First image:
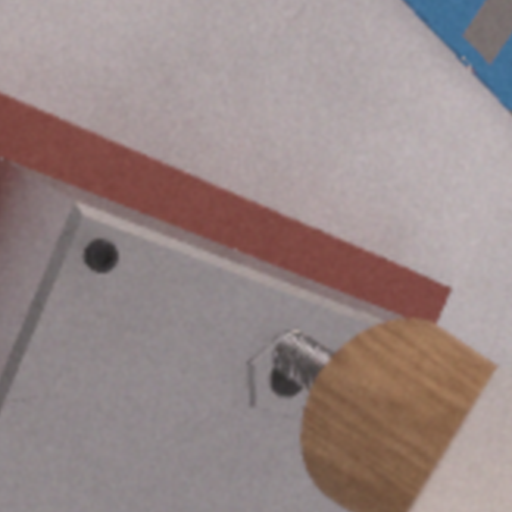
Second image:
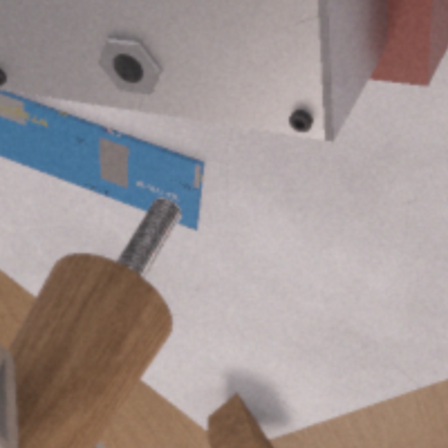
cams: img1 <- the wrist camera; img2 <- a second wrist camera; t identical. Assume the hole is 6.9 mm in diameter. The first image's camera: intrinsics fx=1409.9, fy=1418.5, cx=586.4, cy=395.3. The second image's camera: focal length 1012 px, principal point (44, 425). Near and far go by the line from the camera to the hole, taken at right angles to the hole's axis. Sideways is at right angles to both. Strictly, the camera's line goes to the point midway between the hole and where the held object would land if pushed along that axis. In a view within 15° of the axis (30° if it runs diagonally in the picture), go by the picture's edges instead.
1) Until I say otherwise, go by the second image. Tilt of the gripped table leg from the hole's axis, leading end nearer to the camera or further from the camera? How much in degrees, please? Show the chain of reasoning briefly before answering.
If it were straight, the gripped table leg would be seen about 53° from end-on
It's seen about 52° from end-on
Its rear end leans 53 - 52 = 1° nearer to the camera, so its leading end points further from the camera
Answer: Further, 1 deg

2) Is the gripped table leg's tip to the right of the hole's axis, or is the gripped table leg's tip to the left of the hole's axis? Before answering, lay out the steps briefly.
Leading end at (167, 208), hole at (128, 68)
Gap along the axis ≈ 27.3 mm
Pushed straight in, it lands at (229, 111)
Its miss has a component of 107.7 px to the right
Scale that way ≈ 5.1 px/mm
Offset = 107.7 / 5.1 = 21.1 mm
Answer: Right

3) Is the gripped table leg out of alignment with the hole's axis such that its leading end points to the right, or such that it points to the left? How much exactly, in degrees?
Left, 1 deg
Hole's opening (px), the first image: (289, 376)
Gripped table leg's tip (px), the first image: (291, 352)
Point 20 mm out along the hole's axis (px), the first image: (361, 421)
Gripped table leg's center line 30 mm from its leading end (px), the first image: (421, 435)
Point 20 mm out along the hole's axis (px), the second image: (80, 135)
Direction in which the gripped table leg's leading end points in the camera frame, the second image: [0.47, -0.78, 0.42]
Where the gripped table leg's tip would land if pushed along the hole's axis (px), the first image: (192, 292)
